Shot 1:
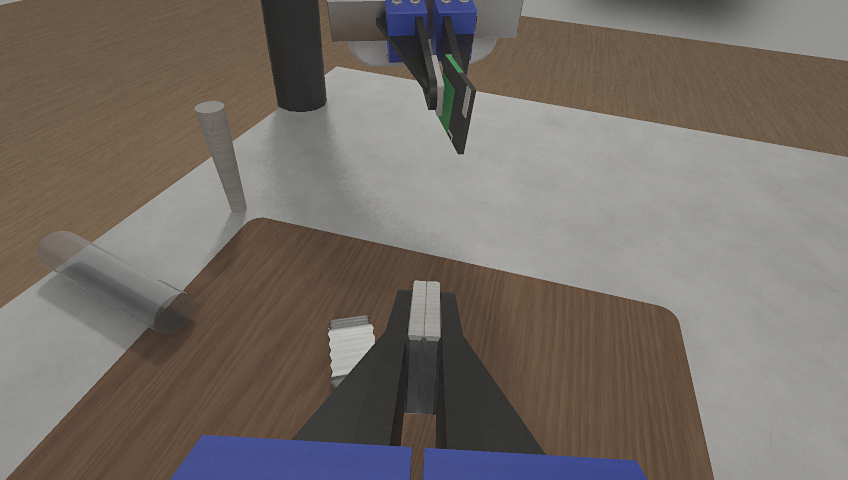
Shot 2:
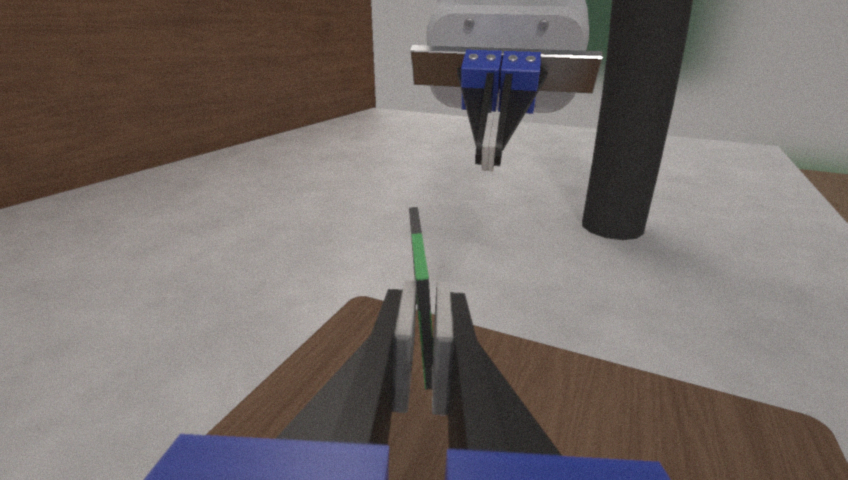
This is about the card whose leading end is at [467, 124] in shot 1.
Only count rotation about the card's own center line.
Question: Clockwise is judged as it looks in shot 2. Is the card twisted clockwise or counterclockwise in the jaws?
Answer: counterclockwise
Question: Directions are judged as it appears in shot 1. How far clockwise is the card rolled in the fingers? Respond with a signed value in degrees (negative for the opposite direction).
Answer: 6.0
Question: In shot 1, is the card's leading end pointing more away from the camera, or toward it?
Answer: toward
